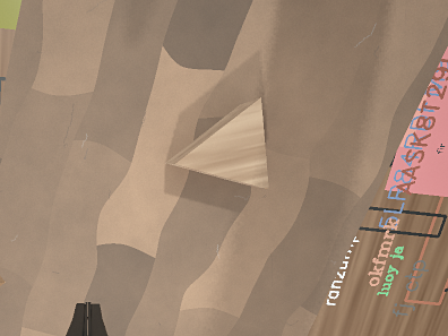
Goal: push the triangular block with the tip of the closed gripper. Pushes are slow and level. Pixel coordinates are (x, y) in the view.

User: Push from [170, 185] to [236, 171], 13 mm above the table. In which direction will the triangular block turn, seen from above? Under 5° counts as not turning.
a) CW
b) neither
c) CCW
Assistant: c

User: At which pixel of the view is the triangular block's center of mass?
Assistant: [225, 151]
